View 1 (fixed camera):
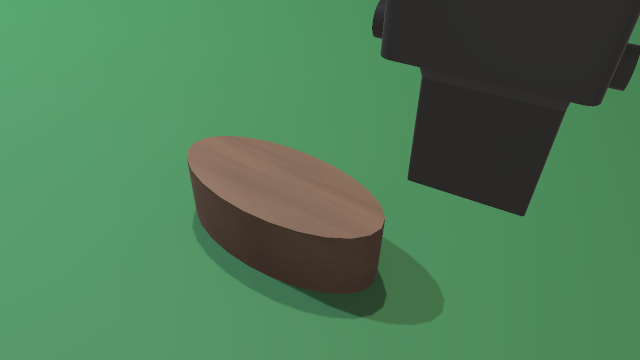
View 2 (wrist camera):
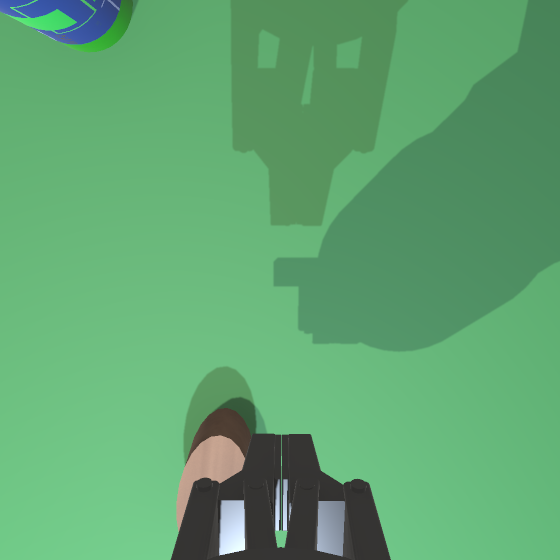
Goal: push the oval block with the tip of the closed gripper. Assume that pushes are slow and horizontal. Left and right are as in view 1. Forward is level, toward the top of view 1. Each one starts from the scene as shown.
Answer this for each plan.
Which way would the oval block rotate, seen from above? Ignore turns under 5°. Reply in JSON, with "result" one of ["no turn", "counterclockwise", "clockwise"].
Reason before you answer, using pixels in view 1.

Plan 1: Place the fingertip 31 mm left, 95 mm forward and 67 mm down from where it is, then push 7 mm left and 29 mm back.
Center of mass: (280, 209)
Path: (308, 155) to (287, 199)
Looking along the push, its line passes 1 mm left of the center of mass.
That leaves almost no lever to turn it.
Answer: {"result": "no turn"}

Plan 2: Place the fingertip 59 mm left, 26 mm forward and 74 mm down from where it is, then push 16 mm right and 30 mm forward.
Center of mass: (280, 209)
Path: (217, 298) to (275, 231)
The line of the push goes through the center of mass.
That leaves almost no lever to turn it.
Answer: {"result": "no turn"}

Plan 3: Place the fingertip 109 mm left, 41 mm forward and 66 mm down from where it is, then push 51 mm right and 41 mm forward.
Center of mass: (280, 209)
Path: (68, 244) to (240, 170)
Looking along the push, its line passes 29 mm left of the center of mass.
Pushing on the left turns it clockwise.
Answer: {"result": "clockwise"}
